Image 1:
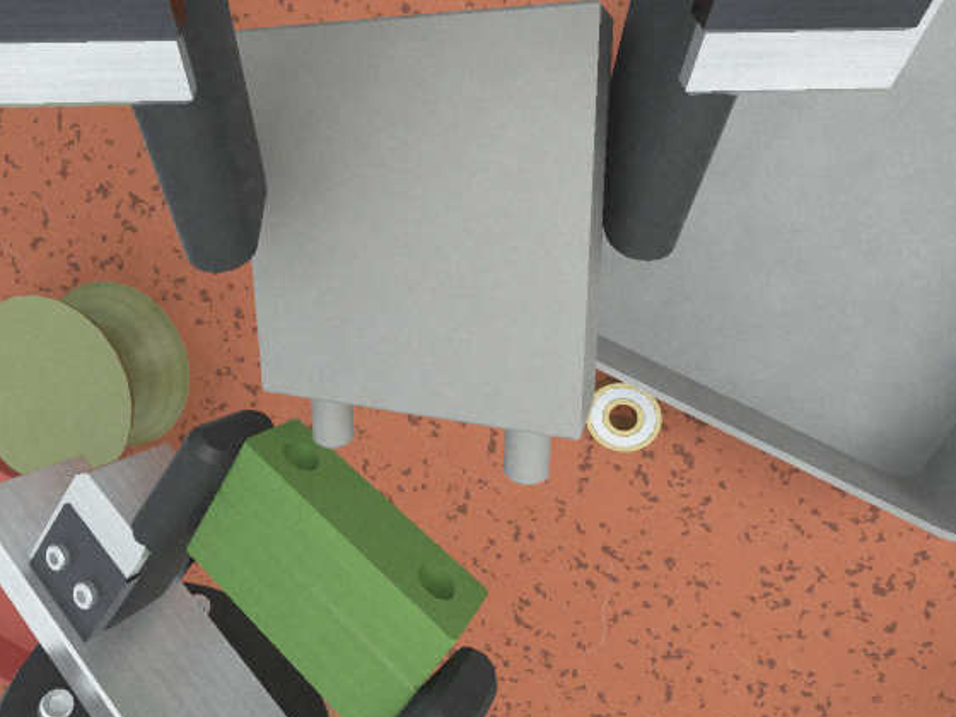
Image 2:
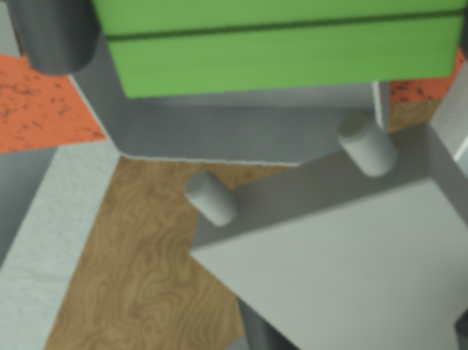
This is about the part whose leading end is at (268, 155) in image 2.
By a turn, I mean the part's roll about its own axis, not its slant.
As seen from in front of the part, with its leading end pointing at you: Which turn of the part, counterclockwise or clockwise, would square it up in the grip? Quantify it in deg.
clockwise, 24°

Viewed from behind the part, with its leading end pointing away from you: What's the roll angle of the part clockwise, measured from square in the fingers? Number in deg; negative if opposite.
24

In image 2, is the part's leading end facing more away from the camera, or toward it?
toward

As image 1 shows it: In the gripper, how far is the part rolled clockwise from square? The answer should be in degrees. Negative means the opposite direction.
24

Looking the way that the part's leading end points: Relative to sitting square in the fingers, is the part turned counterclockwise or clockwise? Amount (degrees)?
clockwise, 24°
